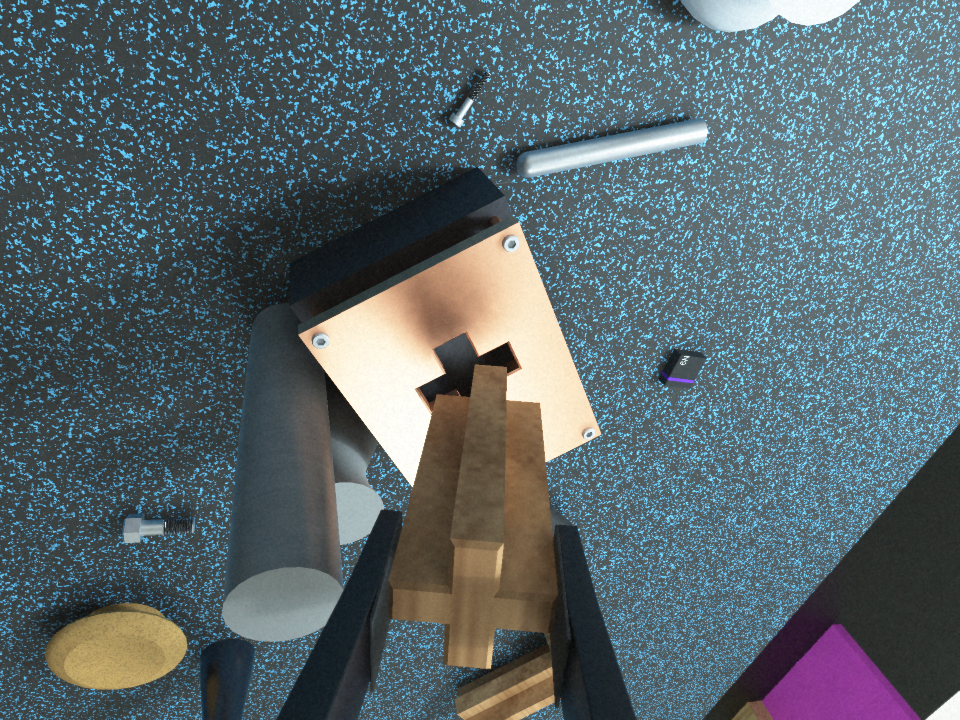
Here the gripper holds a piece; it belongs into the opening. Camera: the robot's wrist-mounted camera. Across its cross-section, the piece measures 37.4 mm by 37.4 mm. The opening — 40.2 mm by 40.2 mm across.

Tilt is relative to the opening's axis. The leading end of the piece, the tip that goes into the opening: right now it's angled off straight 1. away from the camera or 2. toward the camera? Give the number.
1
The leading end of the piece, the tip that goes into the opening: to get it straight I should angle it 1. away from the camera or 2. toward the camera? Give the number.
2
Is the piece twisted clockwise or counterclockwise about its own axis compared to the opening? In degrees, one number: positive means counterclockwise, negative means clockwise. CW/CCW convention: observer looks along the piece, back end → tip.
-27
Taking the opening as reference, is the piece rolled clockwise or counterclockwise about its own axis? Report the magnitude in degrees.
clockwise, 27°
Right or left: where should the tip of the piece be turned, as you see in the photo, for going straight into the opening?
left
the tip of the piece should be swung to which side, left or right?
left
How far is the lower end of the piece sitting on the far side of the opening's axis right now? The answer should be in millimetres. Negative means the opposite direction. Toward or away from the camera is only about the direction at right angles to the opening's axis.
-1
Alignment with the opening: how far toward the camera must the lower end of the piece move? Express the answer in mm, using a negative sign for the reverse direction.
-1
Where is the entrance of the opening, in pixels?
(469, 378)
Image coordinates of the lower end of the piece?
(487, 410)
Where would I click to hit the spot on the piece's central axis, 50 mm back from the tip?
(480, 493)
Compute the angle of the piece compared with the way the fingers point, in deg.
0°
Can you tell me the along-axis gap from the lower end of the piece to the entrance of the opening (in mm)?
23 mm
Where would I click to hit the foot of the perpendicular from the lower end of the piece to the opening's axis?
(484, 414)
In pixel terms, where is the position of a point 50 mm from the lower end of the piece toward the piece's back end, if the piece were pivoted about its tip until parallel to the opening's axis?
(533, 512)
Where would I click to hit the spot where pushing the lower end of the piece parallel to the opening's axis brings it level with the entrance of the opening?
(471, 375)
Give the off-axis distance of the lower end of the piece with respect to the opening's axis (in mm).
2 mm
